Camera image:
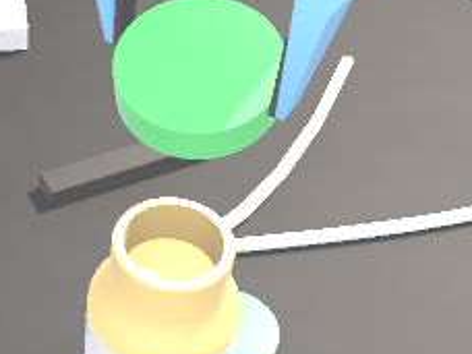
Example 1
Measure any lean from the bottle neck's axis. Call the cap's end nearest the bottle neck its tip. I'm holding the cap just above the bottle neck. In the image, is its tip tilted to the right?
Yes
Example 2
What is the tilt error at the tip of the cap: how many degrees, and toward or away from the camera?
14° away from the camera
